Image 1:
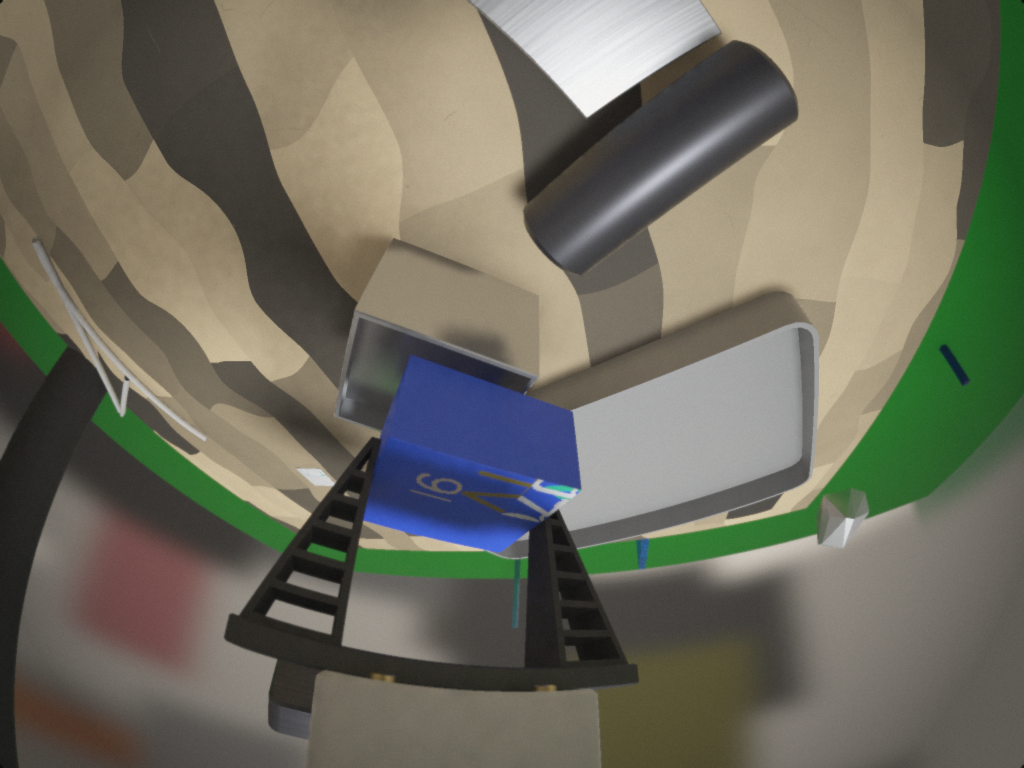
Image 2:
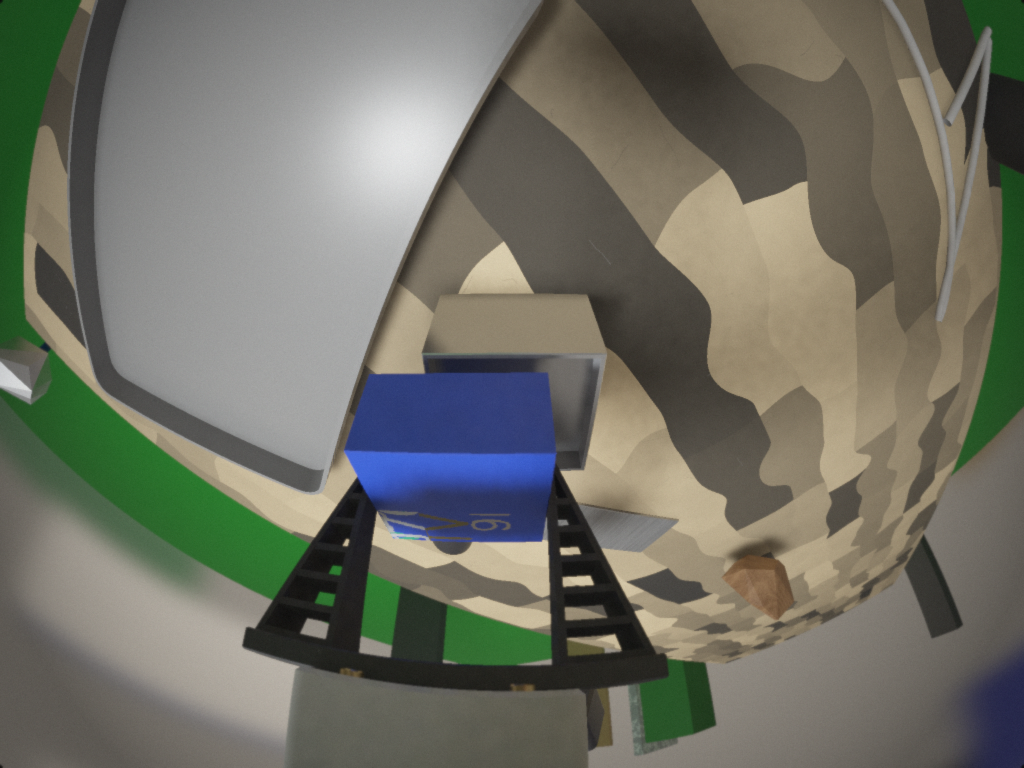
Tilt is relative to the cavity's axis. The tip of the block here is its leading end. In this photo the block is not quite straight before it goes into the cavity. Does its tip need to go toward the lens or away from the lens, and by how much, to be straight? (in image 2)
Away from the lens, 5°

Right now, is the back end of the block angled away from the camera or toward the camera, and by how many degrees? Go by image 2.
Away from the camera, 5 degrees

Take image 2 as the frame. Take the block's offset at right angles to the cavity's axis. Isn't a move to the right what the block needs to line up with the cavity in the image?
Yes
